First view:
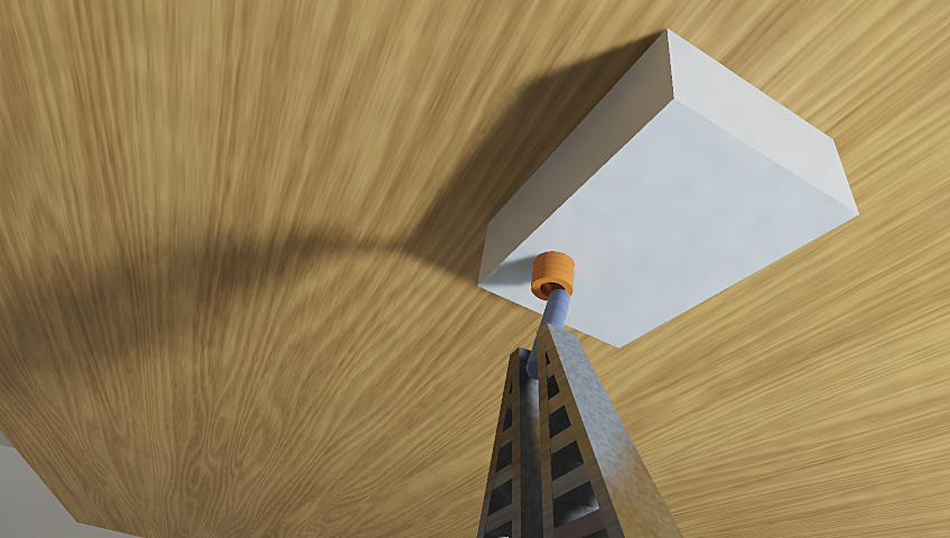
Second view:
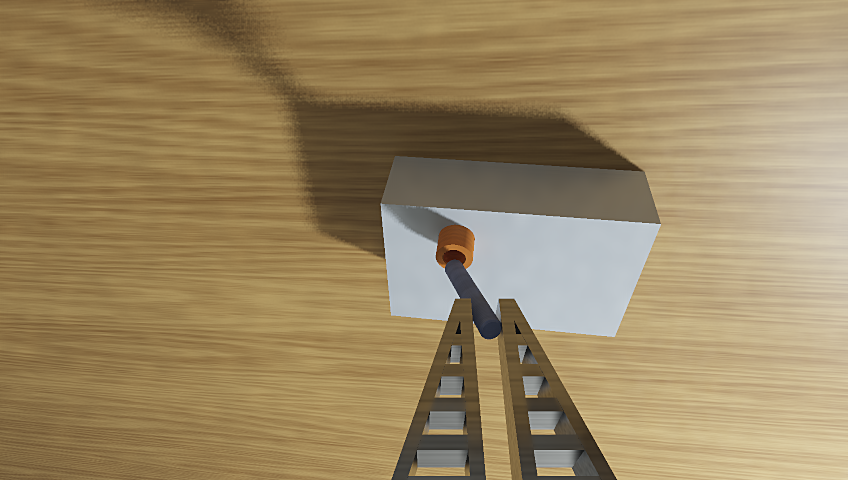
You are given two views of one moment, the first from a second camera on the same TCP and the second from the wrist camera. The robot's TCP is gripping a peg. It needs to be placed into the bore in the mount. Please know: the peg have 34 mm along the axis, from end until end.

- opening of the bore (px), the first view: (551, 289)
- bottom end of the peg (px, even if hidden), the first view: (559, 297)
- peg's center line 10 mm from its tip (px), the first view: (554, 315)
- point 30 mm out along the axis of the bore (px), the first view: (543, 393)
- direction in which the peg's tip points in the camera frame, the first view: [0.27, -0.41, 0.87]
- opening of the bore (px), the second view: (454, 258)
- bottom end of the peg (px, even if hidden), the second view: (453, 267)
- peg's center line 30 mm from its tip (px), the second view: (485, 320)
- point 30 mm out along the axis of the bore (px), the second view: (443, 341)
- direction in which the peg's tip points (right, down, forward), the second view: [-0.21, -0.39, 0.90]
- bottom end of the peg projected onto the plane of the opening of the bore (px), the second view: (453, 264)
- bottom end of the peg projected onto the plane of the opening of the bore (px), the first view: (560, 293)
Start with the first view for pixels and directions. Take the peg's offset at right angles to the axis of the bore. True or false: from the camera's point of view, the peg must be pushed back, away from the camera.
False
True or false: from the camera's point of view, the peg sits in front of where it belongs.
False
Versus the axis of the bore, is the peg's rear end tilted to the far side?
no
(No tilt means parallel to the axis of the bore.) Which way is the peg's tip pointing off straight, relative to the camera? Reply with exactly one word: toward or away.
away
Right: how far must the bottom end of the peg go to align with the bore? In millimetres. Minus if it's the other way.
-2.3
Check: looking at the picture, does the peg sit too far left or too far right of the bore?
Too far right
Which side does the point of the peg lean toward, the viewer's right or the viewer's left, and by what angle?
The viewer's right, 6°
